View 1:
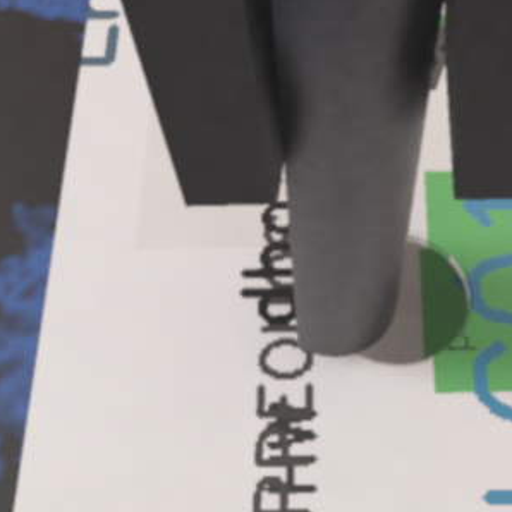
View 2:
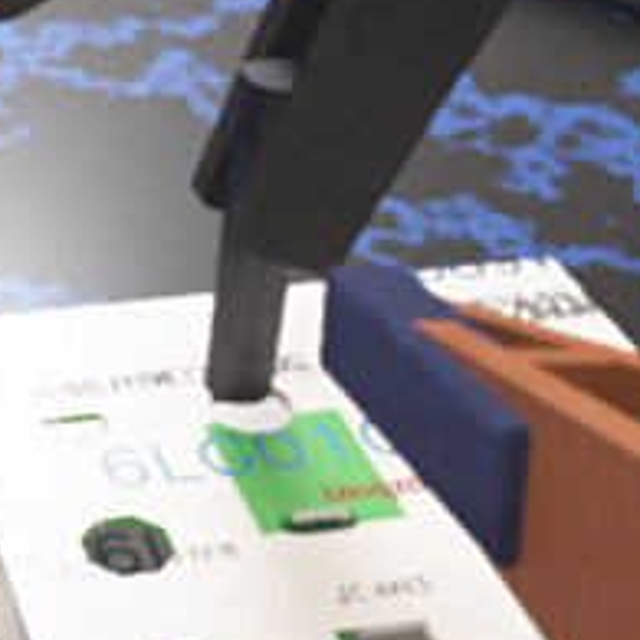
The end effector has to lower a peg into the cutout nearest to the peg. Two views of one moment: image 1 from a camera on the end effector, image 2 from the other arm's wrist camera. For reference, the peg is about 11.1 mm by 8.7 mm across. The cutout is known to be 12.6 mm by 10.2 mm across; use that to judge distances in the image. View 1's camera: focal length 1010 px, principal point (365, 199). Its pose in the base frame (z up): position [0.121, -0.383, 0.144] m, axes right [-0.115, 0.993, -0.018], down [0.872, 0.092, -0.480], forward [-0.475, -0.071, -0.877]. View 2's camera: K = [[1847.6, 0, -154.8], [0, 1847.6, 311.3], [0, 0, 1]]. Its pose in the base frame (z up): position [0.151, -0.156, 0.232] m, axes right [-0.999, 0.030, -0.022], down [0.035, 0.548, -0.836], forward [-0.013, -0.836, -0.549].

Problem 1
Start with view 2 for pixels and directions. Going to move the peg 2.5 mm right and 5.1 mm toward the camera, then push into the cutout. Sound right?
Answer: No. Tilt the peg's rear end 2.7° away from the camera, pivoting on its leading end. Then make that move, and slide it straight in.
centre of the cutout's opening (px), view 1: (398, 295)
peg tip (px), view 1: (335, 297)
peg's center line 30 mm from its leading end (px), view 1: (338, 110)
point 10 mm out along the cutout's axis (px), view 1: (400, 246)
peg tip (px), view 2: (237, 383)
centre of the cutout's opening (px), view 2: (251, 406)
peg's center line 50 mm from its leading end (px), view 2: (276, 106)
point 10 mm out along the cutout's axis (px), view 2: (258, 353)
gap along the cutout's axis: 0.4 mm
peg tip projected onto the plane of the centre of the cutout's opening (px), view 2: (237, 385)
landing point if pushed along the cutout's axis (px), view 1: (335, 299)
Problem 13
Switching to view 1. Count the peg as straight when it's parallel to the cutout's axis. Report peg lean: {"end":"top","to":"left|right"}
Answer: {"end":"top","to":"right"}
